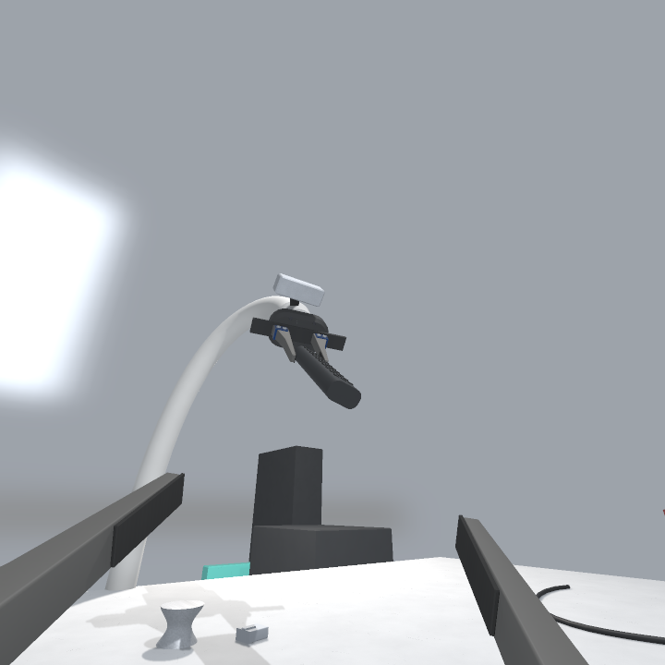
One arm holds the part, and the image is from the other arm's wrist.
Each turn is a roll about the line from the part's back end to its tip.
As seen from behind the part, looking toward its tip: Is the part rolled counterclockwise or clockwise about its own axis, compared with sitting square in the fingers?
counterclockwise
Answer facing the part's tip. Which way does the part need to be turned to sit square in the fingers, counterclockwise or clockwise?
counterclockwise
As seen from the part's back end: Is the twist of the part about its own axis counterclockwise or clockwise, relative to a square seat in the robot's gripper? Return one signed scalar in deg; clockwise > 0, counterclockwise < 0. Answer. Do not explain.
-18.4
